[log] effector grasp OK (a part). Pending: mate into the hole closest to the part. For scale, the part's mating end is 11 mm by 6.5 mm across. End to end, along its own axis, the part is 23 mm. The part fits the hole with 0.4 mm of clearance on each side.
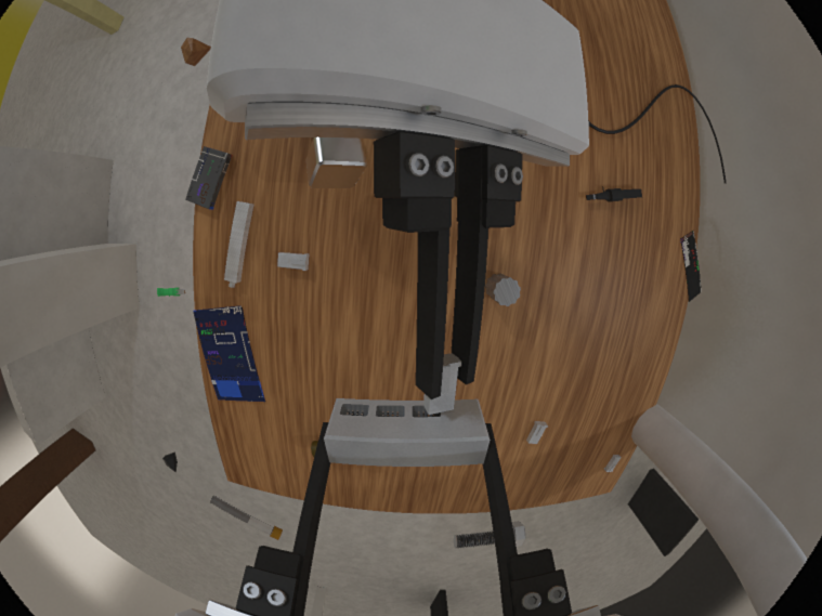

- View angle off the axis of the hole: 48.1 degrees
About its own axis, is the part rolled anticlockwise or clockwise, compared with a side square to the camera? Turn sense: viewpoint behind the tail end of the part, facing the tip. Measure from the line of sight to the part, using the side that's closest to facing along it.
Anticlockwise
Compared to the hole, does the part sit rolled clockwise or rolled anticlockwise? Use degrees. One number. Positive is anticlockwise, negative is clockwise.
15.7
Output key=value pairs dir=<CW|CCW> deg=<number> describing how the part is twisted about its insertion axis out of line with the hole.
dir=CCW deg=15.7
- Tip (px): (438, 407)
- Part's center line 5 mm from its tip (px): (439, 398)
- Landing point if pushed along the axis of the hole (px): (438, 411)
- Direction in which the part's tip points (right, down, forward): [0.01, 0.94, 0.33]
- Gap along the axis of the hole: 0.0020 m
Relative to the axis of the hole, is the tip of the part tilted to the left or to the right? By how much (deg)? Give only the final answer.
0.0 degrees
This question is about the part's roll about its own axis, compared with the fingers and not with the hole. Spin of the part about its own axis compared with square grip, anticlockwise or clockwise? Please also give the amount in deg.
Clockwise, 15.9 degrees
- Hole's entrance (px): (426, 411)
